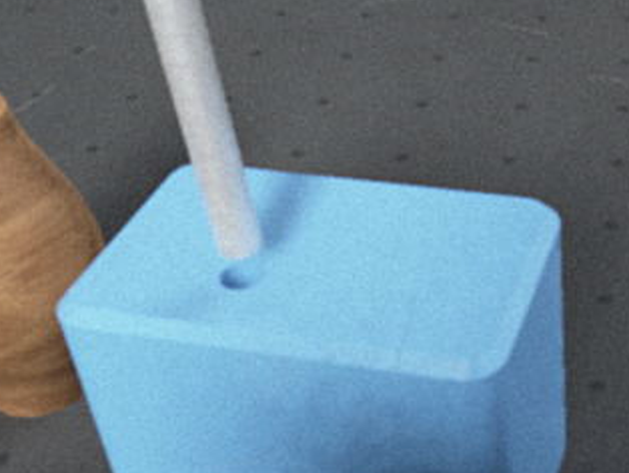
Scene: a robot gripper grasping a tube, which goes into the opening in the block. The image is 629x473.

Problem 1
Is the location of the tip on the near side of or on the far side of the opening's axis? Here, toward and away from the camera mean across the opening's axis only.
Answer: Near side

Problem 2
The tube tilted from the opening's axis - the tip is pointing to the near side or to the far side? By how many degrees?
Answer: 1° to the near side

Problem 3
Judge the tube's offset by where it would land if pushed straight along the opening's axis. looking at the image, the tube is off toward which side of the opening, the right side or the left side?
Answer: the right side

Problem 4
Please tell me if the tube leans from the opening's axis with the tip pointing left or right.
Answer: Right

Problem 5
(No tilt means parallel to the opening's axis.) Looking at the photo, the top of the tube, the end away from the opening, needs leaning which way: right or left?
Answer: right

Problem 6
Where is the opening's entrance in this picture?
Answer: [242, 275]

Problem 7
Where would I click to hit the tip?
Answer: [240, 245]

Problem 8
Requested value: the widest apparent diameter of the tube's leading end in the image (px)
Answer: 46

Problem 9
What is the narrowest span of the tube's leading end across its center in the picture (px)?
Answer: 24

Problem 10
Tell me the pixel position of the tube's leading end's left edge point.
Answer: [218, 251]

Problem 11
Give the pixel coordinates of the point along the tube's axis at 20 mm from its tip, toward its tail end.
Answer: [205, 120]

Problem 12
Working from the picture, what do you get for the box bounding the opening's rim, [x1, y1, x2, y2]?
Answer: [218, 262, 265, 289]

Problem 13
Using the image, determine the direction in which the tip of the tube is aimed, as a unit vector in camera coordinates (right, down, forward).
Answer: [0.07, 0.80, 0.60]

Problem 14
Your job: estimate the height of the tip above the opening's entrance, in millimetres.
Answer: 5.9

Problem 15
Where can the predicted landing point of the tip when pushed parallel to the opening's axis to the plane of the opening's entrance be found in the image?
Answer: [247, 279]

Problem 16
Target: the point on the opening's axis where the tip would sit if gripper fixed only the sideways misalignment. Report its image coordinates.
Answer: [234, 242]
